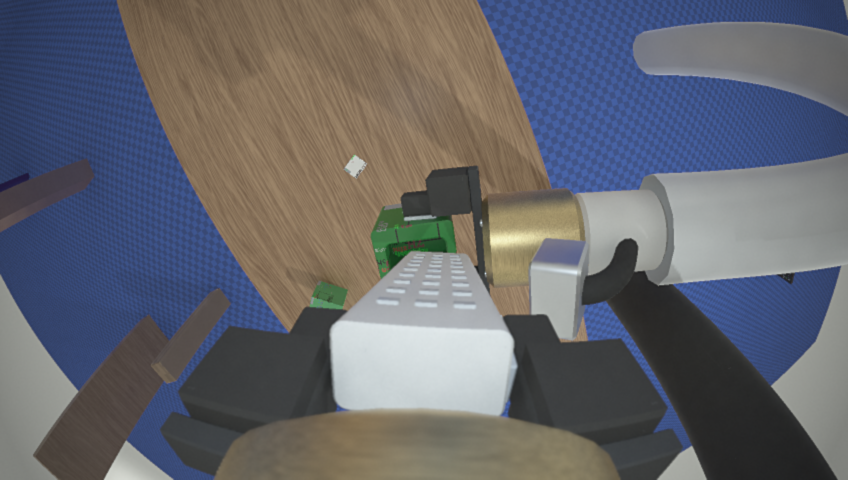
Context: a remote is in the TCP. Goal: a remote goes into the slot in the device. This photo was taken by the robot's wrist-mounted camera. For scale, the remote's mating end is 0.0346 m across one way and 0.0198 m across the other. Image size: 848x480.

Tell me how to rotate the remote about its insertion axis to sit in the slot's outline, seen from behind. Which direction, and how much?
Counterclockwise, 10 degrees

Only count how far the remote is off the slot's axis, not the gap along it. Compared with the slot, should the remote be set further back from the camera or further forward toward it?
Further back

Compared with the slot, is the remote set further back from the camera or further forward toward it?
Further forward

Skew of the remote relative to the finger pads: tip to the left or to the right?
right

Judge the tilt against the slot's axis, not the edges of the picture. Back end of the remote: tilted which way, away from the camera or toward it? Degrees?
Toward the camera, 20°

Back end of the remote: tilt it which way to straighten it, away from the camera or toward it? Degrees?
Away from the camera, 20°
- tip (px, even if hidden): (437, 269)
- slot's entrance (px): (416, 257)
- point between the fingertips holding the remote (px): (425, 331)
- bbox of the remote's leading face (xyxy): [407, 252, 468, 287]
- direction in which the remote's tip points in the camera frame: [0.07, -0.07, 1.00]
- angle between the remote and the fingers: 17°
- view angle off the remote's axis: 9°
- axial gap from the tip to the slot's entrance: 18.2 mm
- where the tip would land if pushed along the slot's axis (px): (437, 255)
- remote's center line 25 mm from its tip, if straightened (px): (438, 293)
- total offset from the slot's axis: 12.6 mm
